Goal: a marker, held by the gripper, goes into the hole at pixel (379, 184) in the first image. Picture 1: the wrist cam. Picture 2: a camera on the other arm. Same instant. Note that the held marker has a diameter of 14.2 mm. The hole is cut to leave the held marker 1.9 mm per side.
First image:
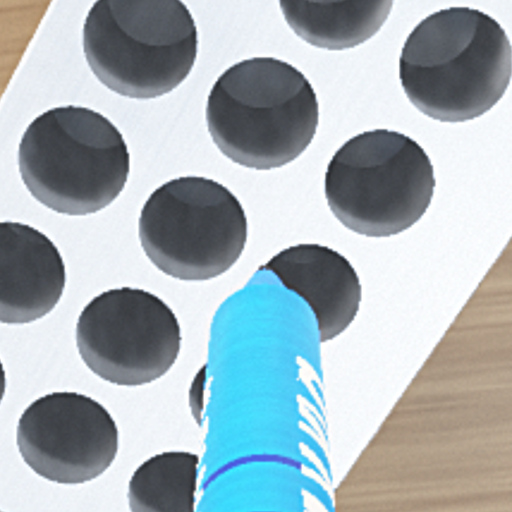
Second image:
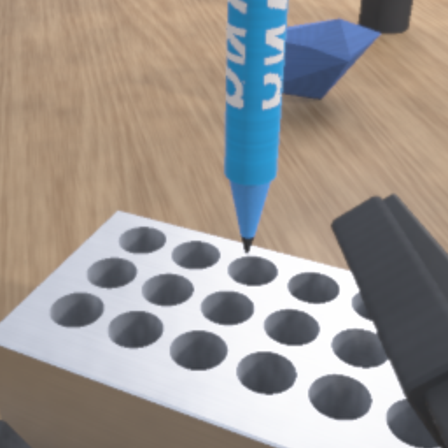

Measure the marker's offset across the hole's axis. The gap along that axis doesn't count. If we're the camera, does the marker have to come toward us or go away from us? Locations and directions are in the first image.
toward us

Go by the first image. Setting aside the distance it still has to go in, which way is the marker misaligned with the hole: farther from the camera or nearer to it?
Farther

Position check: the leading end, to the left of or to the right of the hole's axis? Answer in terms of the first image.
left

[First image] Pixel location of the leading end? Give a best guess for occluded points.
[264, 268]

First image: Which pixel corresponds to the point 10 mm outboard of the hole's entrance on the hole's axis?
[384, 202]

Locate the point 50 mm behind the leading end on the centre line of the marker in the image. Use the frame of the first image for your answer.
[264, 410]

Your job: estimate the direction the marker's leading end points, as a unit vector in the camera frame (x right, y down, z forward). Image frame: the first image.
[0.00, -0.44, 0.90]

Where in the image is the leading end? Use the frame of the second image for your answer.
[246, 252]

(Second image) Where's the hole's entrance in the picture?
[266, 372]

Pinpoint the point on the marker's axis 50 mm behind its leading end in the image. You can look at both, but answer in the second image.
[253, 90]

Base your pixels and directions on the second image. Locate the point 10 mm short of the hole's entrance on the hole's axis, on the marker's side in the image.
[268, 347]

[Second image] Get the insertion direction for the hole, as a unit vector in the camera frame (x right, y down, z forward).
[0.01, 0.82, 0.57]

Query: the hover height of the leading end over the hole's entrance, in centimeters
3.00 cm

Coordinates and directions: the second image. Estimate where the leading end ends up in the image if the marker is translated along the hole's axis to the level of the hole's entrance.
[243, 330]

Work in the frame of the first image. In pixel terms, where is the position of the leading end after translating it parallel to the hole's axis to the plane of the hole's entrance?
[263, 208]
